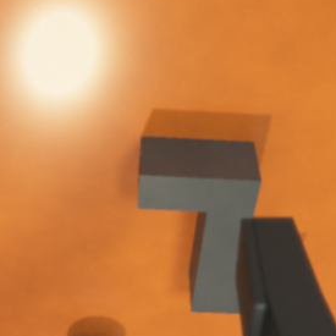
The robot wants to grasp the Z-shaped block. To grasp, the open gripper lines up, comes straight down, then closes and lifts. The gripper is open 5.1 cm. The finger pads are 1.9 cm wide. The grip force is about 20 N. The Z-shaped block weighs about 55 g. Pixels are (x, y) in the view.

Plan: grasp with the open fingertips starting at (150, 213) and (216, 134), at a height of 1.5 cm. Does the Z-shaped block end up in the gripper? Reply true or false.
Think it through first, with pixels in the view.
Way in: clear.
The fingers overlap it by 0.8 cm from their tips.
Width at the pads: 2.8 cm
Once gripped, the pads press on it head-on.
Weight: about 55 g
Center of mass: (220, 231), 4.1 cm horizontally from the middle of where it's gripped
The pads can hold that.
Answer: true
